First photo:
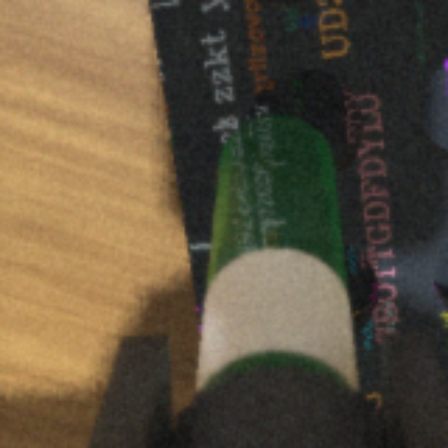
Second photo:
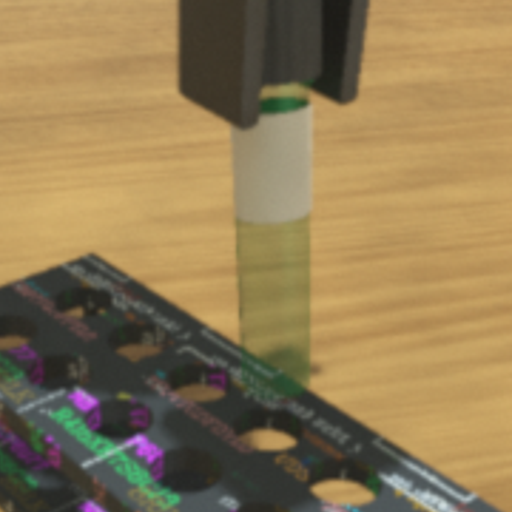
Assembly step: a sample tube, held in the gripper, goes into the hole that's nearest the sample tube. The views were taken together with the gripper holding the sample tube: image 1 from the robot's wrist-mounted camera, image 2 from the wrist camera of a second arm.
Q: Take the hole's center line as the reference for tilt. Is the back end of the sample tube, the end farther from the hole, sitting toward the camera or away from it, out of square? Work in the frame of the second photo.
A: Away from it
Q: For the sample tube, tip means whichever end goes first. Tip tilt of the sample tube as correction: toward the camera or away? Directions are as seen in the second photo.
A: As correction, the tip should be tilted 7° away from the camera.
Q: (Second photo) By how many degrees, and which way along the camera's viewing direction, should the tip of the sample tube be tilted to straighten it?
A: 7° away from the camera
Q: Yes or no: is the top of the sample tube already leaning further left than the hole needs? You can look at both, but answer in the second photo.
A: yes
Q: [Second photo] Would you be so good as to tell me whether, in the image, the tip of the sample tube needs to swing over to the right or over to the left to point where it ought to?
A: It needs to swing 6° over to the left.
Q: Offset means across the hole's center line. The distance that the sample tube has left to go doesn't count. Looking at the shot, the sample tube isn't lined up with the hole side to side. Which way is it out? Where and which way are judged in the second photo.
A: Right
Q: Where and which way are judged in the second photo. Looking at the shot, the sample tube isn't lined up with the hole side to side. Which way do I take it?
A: Left
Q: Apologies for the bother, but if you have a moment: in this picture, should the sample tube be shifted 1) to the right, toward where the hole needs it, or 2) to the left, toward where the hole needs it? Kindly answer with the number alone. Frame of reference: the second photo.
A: 2
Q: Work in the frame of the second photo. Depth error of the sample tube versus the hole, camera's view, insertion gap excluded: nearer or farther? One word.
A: farther
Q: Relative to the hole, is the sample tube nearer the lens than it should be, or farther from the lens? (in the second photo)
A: Farther
